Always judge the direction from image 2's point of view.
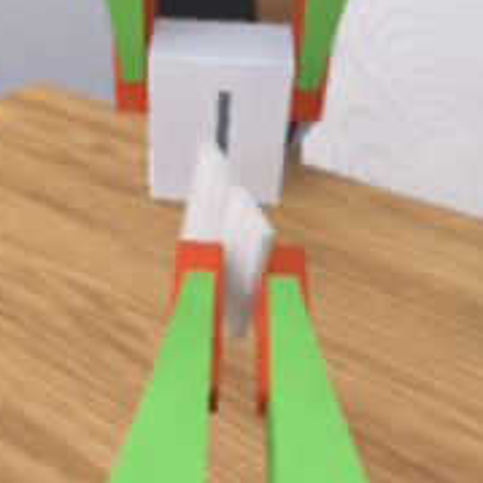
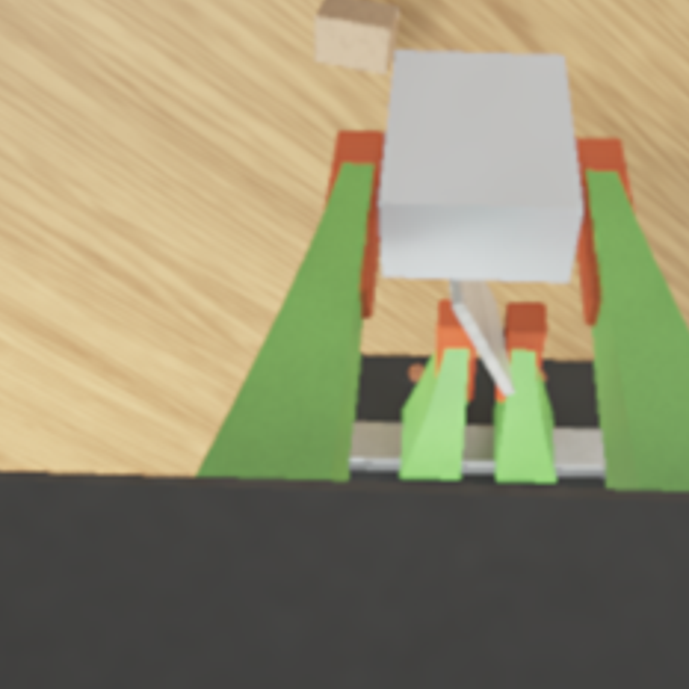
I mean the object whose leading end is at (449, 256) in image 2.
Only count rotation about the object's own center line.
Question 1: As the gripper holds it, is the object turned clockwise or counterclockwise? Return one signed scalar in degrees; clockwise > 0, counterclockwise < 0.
-8

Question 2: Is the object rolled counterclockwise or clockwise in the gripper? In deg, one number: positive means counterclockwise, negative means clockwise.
8
